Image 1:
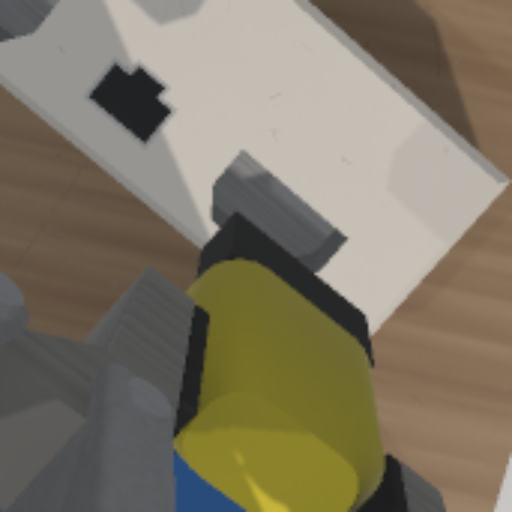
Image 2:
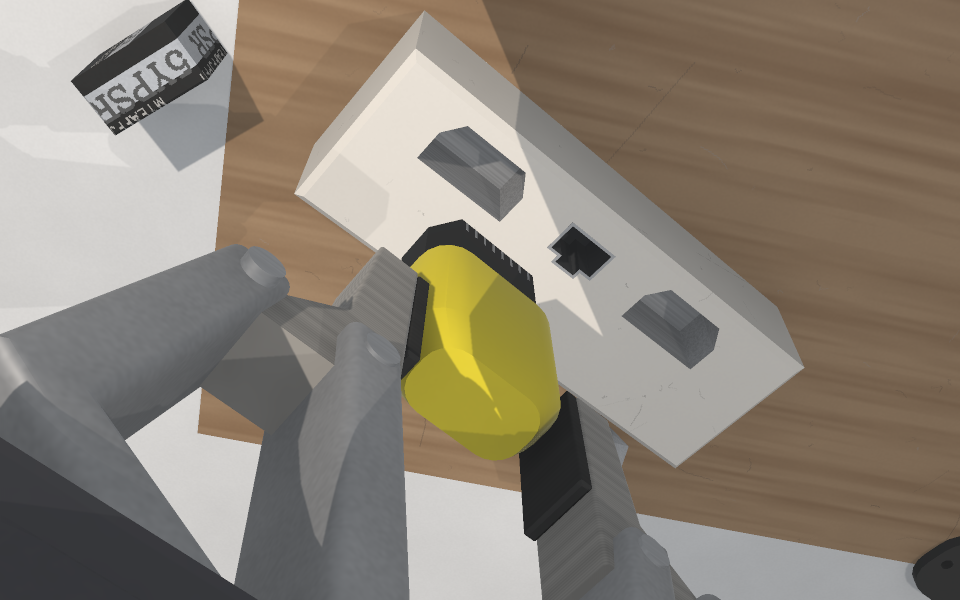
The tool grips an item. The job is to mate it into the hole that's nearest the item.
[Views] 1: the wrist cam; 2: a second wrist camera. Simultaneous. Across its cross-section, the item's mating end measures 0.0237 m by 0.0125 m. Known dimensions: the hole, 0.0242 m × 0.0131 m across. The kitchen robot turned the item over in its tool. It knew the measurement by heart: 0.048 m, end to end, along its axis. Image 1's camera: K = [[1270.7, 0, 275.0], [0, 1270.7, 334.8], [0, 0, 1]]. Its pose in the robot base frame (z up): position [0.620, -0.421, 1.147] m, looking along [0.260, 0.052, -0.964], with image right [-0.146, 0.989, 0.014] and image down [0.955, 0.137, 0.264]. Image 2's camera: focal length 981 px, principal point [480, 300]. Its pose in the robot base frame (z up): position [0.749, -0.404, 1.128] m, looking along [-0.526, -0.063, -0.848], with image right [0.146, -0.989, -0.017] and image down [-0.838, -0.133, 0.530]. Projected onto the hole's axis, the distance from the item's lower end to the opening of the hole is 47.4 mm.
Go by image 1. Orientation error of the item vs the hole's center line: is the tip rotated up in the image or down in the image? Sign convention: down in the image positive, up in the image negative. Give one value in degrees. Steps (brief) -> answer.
Tip at [272, 295]
30 mm back along its center line: [271, 390]
If it were straight, that would be at [275, 355]
The difference has a component of 35.6 px down in the image
At about 8.19 px/mm, that's 35.6 / 8.19 = 4.3 mm
Its rear end leans asin(4.3 / 30) = 8° that way, so its tip points up in the image
Answer: -8

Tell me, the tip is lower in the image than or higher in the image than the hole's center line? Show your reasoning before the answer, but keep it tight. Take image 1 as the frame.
Tip at [272, 295], hole at [271, 222]
Gap along the axis ≈ 47.4 mm
Pushed straight in, it lands at [269, 231]
Its miss has a component of 9.1 px down in the image
Scale that way ≈ 5.65 px/mm
Offset = 9.1 / 5.65 = 1.6 mm
Answer: lower

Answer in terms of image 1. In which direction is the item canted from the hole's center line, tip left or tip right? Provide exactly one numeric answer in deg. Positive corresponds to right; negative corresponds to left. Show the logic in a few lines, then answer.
Tip at [272, 295]
30 mm back along its center line: [271, 390]
If it were straight, that would be at [275, 355]
The difference has a component of 4.0 px left
At about 8.56 px/mm, that's 4.0 / 8.56 = 0.5 mm
Its rear end leans asin(0.5 / 30) = 1° that way, so its tip points right
Answer: 1
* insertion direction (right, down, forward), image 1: [-0.01, -0.26, 0.96]
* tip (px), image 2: [475, 272]
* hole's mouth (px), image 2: [477, 170]
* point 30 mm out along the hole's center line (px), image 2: [475, 234]
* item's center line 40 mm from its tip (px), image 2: [473, 377]
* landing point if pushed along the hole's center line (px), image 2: [479, 163]
